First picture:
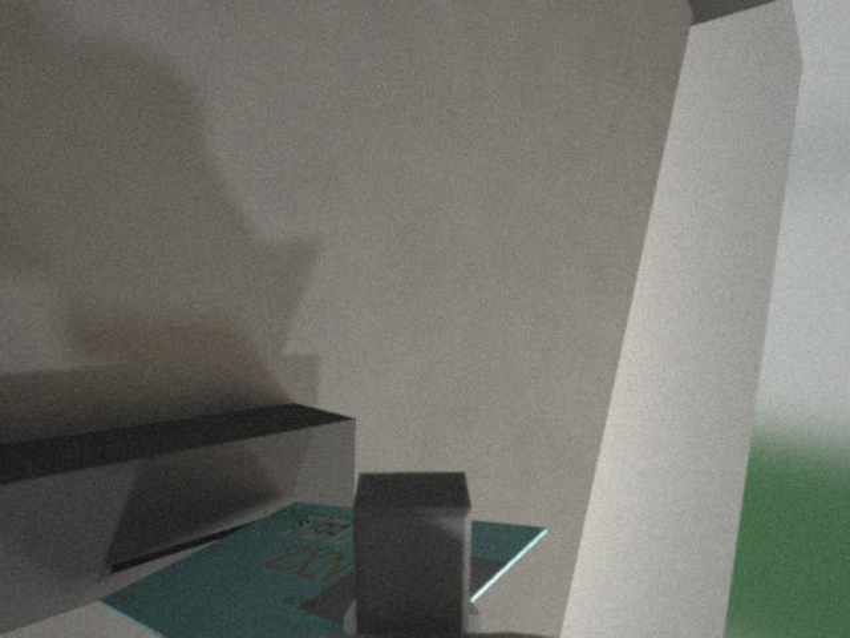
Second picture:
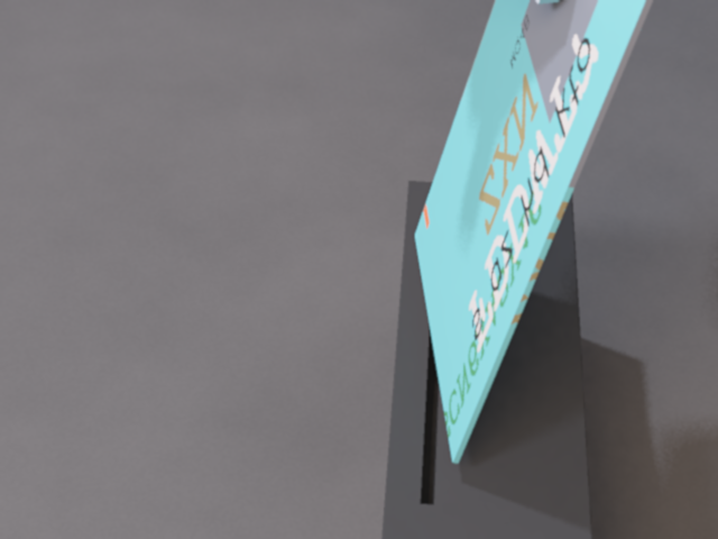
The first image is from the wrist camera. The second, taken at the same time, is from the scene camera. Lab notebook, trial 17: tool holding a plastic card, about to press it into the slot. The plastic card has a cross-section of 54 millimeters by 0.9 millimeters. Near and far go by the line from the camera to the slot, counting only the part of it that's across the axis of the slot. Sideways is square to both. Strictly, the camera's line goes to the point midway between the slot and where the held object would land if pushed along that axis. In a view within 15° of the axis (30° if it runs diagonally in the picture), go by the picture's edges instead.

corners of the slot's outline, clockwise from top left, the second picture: (432, 272), (444, 273), (434, 503), (420, 502)
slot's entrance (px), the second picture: (433, 378)
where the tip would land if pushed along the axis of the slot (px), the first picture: (203, 541)
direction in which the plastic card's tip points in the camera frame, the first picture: [-0.73, 0.16, 0.66]
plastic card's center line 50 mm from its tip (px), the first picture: (326, 573)

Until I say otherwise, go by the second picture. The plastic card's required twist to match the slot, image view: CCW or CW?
CW

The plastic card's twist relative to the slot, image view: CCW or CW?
CCW
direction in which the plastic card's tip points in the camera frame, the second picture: [-0.23, 0.73, 0.64]
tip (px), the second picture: (434, 341)

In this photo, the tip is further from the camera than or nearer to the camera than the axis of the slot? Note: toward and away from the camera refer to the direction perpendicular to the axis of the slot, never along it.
further

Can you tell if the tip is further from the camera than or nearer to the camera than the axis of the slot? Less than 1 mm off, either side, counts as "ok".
further
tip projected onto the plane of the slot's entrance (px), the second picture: (433, 358)
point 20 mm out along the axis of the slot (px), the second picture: (440, 289)
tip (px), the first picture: (210, 545)
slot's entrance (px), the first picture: (221, 534)

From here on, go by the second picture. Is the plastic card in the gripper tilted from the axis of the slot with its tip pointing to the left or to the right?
left

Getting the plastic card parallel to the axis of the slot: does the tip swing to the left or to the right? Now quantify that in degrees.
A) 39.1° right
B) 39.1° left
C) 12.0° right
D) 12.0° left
C
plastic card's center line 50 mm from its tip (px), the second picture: (523, 104)
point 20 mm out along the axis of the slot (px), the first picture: (260, 559)
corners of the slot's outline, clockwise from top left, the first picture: (111, 565), (304, 505), (304, 511), (111, 574)
